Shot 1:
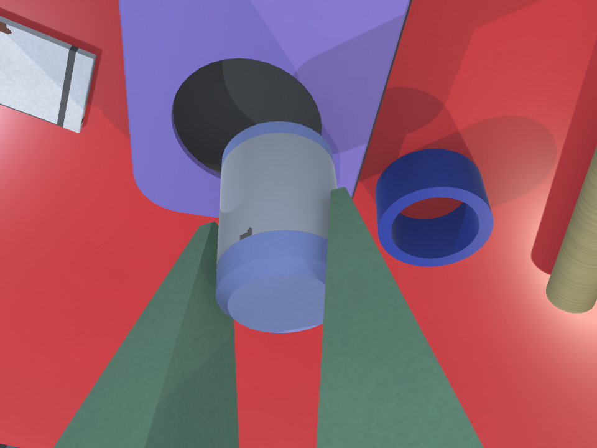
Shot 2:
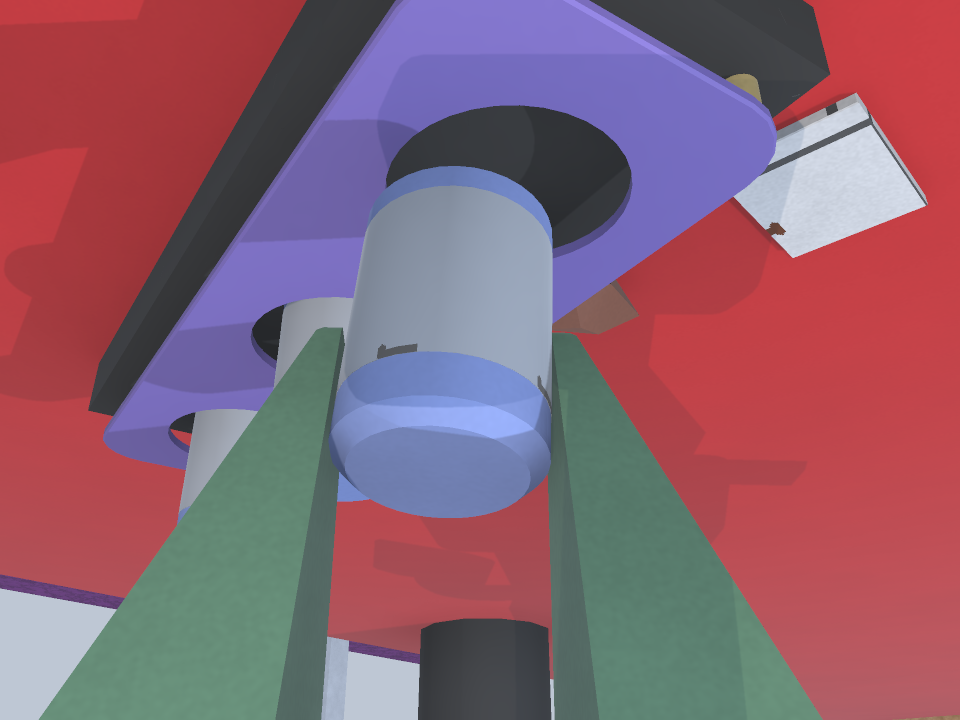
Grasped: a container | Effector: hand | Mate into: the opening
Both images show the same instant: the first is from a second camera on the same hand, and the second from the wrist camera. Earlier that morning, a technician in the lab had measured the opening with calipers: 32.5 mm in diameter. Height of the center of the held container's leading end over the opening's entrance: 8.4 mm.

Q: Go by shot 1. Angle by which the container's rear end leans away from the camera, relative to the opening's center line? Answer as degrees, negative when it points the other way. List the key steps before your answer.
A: Leading end at (277, 157)
30 mm back along its center line: (282, 279)
If it were straight, that would be at (263, 267)
The difference has a component of 10.2 px away from the camera
At about 3.82 px/mm, that's 10.2 / 3.82 = 2.7 mm
Its rear end leans asin(2.7 / 30) = 5° that way, so its leading end points towards the camera
Answer: +5
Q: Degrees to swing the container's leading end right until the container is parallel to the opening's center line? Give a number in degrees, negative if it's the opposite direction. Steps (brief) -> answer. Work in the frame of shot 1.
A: Leading end at (277, 157)
30 mm back along its center line: (282, 279)
If it were straight, that would be at (263, 267)
The difference has a component of 22.1 px right
At about 5.88 px/mm, that's 22.1 / 5.88 = 3.8 mm
Its rear end leans asin(3.8 / 30) = 7° that way, so its leading end points left
Answer: +7
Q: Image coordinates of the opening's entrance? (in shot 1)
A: (246, 127)
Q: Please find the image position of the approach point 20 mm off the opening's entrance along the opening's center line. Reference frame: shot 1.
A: (233, 188)
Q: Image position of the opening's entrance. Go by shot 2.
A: (508, 194)
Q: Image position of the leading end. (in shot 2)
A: (460, 225)
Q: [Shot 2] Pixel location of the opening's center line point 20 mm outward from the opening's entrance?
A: (510, 324)
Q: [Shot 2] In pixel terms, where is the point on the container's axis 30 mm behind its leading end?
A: (441, 431)
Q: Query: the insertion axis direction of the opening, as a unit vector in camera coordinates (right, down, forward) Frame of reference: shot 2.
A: [0.01, -0.88, 0.47]
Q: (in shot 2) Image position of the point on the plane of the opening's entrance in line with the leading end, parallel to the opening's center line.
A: (461, 173)
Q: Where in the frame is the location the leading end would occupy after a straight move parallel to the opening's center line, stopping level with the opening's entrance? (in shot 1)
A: (280, 133)
